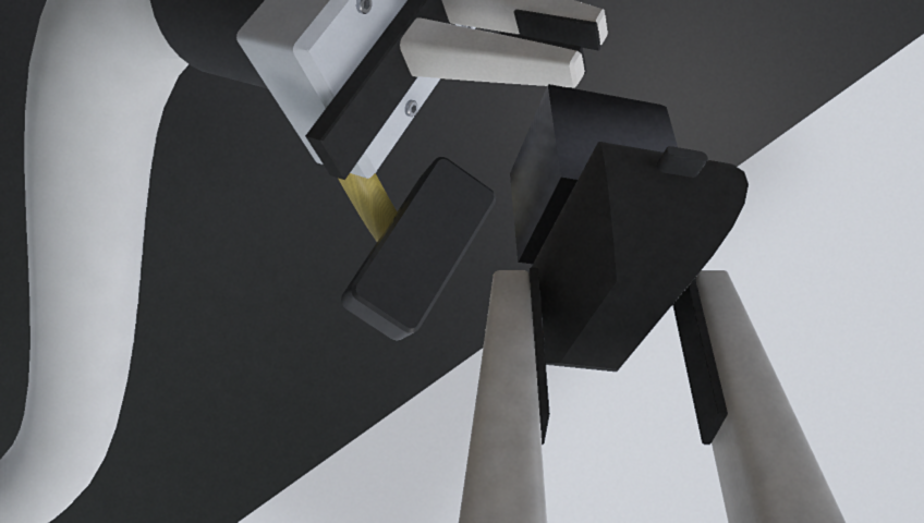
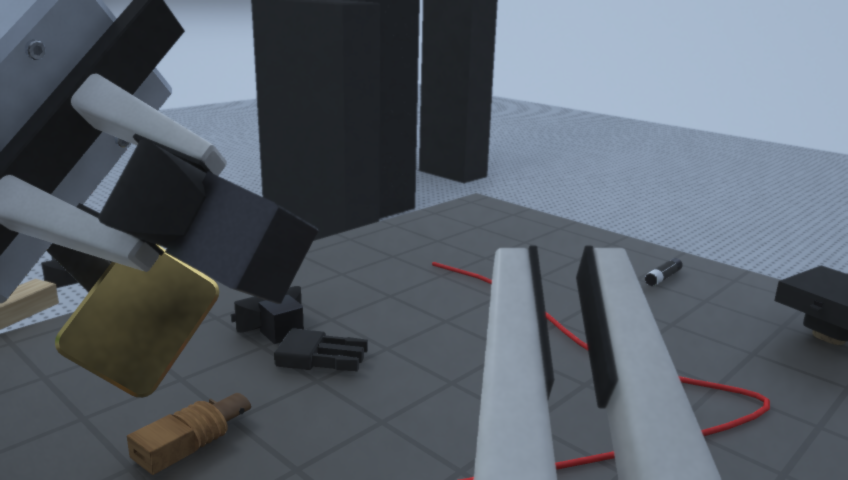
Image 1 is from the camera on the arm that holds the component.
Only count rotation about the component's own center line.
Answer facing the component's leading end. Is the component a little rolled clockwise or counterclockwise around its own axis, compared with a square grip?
Counterclockwise
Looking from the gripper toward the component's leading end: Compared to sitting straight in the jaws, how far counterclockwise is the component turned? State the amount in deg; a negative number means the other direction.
-14
